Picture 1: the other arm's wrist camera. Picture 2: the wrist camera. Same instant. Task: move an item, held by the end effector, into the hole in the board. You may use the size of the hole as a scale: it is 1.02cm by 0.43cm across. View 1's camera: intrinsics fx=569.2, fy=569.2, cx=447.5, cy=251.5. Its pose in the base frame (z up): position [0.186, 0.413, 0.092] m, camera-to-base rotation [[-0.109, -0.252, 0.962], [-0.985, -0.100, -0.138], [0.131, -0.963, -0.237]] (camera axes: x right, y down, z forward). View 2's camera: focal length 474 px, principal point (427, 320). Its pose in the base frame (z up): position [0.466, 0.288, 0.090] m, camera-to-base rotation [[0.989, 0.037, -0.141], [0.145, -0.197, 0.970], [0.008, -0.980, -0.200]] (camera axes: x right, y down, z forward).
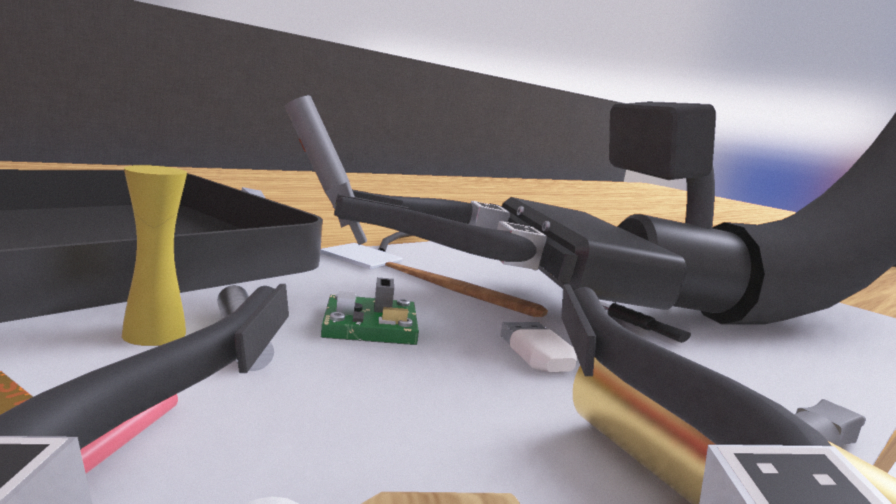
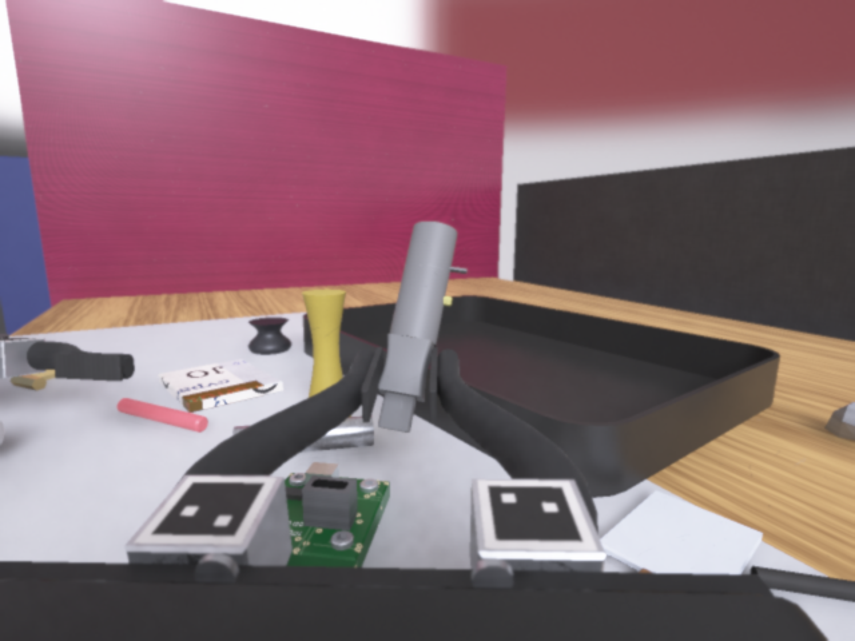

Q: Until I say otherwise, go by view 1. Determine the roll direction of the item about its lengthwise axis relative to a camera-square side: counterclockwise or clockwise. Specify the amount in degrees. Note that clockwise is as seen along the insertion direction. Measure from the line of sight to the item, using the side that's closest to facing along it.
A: 6° clockwise

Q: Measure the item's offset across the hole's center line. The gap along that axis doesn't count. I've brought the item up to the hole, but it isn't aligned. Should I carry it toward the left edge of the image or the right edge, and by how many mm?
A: The right edge, 11.5 mm

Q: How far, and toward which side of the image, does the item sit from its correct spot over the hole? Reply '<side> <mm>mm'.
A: left 11.5mm

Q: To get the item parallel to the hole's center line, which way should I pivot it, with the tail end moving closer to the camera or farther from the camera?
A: closer

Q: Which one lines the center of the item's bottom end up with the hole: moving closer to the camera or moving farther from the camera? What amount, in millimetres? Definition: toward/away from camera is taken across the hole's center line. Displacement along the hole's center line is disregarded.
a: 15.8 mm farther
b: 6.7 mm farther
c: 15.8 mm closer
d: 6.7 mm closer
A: c

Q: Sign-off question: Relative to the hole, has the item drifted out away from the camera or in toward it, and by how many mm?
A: Out away from the camera, 15.8 mm

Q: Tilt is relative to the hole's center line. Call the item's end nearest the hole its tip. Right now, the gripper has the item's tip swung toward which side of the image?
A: Right

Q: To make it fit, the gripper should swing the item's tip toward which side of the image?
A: Left

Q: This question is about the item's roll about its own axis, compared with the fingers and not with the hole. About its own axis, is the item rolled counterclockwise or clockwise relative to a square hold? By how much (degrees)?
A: 4° clockwise
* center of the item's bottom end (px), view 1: (363, 242)
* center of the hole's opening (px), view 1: (385, 282)
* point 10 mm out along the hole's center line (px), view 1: (387, 260)
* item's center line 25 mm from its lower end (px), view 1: (339, 191)
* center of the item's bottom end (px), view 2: (393, 429)
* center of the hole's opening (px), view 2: (329, 484)
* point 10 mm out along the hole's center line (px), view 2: (328, 451)
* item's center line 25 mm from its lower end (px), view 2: (410, 349)
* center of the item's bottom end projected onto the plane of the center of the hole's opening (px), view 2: (393, 468)
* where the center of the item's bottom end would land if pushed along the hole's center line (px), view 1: (360, 269)

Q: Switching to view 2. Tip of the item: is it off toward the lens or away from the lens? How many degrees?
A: Toward the lens, 28°

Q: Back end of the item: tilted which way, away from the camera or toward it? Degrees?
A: Away from the camera, 28°
